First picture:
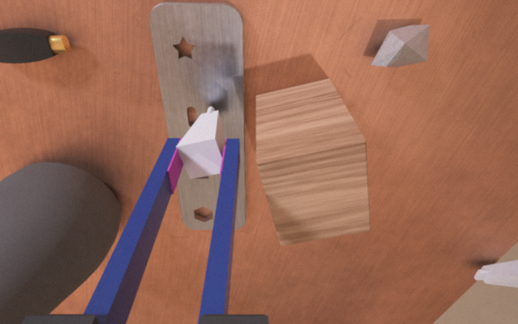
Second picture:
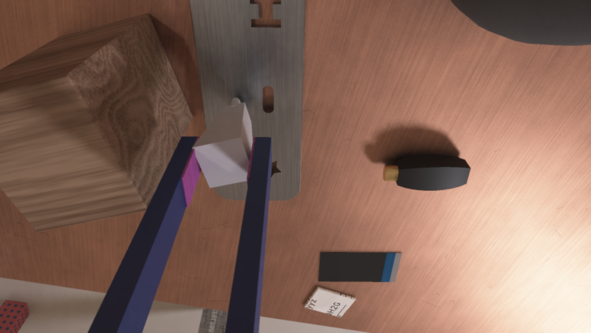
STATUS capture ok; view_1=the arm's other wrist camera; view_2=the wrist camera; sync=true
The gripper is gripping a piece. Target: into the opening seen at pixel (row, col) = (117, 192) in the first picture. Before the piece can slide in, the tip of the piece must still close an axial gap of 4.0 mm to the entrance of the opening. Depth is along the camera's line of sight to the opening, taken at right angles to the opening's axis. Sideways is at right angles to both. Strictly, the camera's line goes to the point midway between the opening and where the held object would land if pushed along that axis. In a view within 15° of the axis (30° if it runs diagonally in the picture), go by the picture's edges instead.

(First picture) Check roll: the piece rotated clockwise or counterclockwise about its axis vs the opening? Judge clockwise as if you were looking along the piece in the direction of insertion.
Counterclockwise
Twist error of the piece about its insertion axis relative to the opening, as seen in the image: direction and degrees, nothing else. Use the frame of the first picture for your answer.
counterclockwise 14°
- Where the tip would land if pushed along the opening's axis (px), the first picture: (214, 112)
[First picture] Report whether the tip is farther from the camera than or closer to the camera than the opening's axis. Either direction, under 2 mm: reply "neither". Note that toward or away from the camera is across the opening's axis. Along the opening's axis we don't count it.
Closer
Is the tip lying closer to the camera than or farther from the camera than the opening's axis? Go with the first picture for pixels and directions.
Closer
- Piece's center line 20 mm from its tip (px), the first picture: (209, 131)
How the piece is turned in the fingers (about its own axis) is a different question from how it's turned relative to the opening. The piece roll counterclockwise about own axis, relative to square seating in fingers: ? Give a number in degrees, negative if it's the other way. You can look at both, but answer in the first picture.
14
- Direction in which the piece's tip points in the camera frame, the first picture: [-0.01, -0.56, 0.83]
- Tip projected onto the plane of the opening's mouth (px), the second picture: (239, 105)
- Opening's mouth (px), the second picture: (268, 99)
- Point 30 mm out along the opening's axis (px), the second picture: (264, 129)
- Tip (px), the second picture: (238, 108)
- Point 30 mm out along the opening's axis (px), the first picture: (182, 141)
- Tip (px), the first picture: (213, 115)
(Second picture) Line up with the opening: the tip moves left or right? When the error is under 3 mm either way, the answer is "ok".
Right
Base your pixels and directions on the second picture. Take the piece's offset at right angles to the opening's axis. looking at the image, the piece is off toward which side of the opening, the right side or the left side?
the left side
